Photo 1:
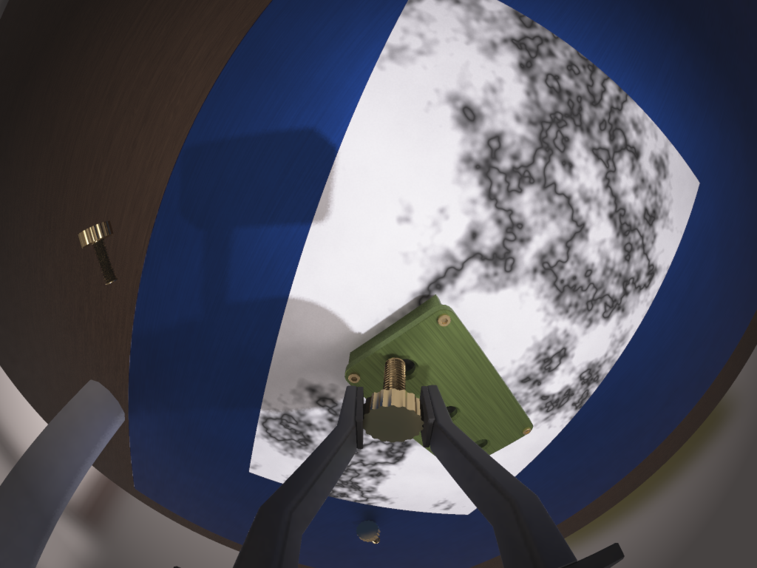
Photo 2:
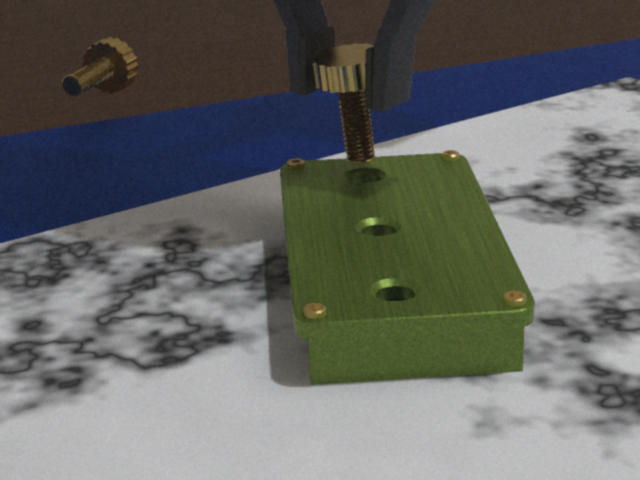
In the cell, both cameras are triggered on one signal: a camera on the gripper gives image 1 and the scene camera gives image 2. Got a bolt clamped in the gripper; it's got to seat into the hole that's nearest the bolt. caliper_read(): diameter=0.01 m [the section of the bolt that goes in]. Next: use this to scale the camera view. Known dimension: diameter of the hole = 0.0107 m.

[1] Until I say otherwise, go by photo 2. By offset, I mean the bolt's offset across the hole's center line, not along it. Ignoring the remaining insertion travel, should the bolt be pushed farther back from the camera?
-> No.

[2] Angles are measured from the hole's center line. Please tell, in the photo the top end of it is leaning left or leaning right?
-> left

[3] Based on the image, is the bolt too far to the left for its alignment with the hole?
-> Yes

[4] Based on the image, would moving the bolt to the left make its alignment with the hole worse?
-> Yes
